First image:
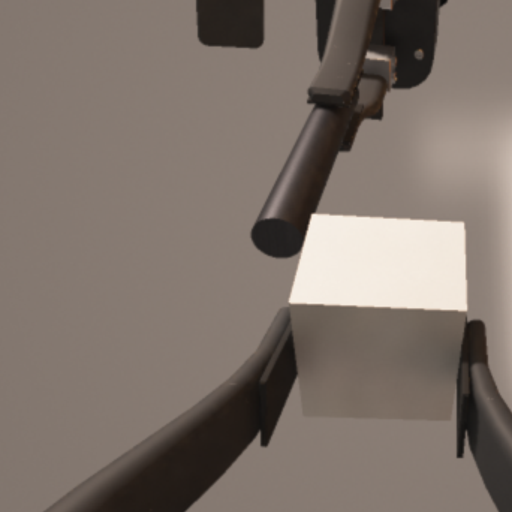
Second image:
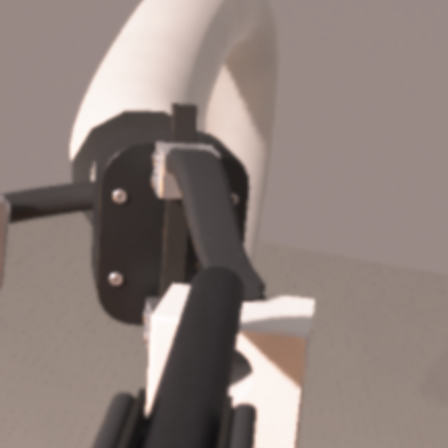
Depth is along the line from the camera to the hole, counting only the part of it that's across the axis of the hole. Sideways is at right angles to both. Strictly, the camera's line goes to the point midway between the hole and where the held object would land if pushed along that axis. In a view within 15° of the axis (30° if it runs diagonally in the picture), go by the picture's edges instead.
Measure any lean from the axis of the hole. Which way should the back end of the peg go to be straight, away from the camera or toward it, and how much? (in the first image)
Toward the camera, 3 degrees.
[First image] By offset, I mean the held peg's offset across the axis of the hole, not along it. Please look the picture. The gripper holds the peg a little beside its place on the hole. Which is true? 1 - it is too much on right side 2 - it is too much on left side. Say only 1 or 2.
2
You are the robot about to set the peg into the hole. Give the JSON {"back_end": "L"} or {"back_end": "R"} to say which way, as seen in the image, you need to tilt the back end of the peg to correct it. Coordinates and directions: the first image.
{"back_end": "L"}
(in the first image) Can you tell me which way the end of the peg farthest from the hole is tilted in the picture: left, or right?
Right
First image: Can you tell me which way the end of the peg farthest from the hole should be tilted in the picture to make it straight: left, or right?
Left
